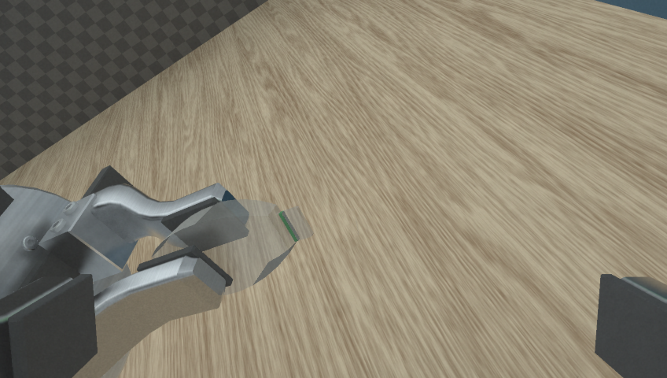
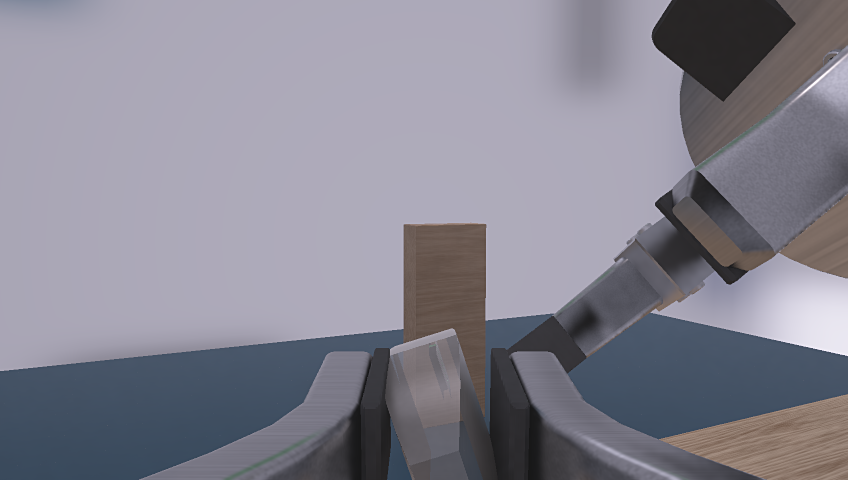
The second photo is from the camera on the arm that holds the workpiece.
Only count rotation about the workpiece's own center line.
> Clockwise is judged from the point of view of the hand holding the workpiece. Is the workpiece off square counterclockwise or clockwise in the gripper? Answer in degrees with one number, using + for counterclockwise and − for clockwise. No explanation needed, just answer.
+18
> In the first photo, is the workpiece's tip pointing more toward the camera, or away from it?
Toward
